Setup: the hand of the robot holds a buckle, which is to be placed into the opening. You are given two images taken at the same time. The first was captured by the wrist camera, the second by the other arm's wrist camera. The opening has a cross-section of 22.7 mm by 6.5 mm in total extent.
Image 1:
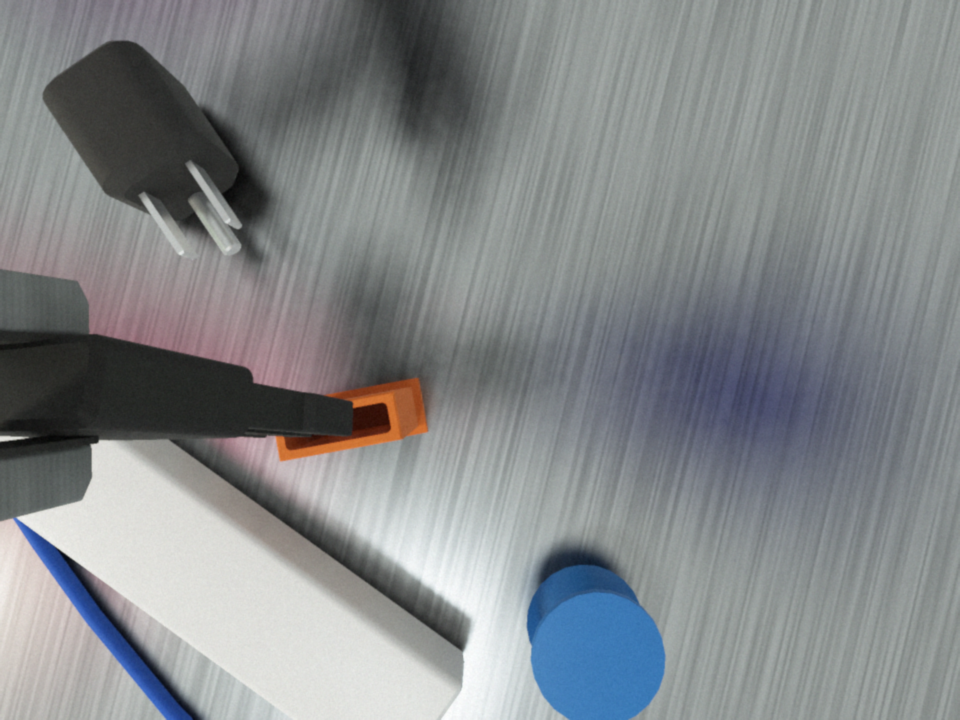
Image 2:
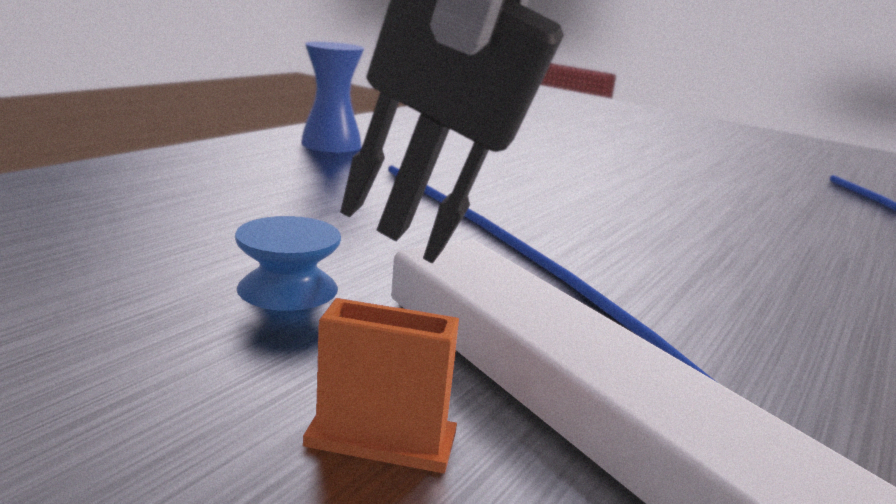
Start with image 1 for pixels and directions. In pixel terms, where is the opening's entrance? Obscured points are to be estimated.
(336, 426)

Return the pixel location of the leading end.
(303, 420)

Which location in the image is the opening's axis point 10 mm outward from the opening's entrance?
(322, 432)

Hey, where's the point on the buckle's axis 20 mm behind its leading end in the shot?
(214, 409)

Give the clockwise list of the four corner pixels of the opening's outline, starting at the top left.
(281, 421), (386, 401), (391, 432), (286, 451)

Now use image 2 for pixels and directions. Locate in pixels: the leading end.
(392, 230)

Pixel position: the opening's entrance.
(390, 317)

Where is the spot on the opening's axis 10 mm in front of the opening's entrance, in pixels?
(393, 272)

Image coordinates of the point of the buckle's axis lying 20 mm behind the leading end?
(427, 142)

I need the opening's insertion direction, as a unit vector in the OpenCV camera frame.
[-0.10, 0.92, 0.37]

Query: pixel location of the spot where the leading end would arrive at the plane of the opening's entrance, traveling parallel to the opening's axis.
(385, 324)

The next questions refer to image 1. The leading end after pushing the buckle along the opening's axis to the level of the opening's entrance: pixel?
(334, 411)

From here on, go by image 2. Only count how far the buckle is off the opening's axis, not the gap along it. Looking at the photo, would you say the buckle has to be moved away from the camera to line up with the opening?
Yes

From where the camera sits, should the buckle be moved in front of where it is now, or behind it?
behind

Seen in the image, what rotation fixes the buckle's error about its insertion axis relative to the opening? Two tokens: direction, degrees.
anticlockwise 8.6

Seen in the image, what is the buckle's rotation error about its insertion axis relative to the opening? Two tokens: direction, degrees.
clockwise 8.6

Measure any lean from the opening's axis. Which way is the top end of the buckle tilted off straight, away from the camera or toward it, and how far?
Toward the camera, 16.5 degrees

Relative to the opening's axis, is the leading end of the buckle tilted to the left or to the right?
Left

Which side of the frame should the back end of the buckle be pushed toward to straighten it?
Left
